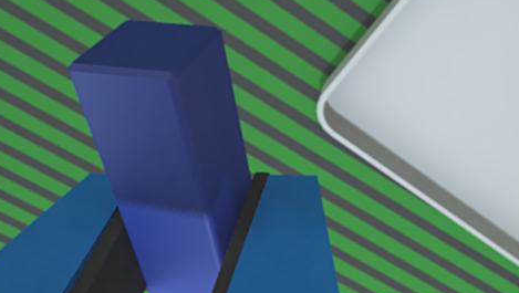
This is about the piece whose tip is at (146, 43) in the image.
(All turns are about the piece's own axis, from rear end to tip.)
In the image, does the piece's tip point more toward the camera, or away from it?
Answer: Toward
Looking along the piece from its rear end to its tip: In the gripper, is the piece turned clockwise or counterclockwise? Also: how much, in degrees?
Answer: Counterclockwise, 10°
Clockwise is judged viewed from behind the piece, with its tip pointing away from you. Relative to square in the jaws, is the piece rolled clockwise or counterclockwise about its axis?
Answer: Counterclockwise
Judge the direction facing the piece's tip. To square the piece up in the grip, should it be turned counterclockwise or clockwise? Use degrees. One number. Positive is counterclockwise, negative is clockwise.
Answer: 10
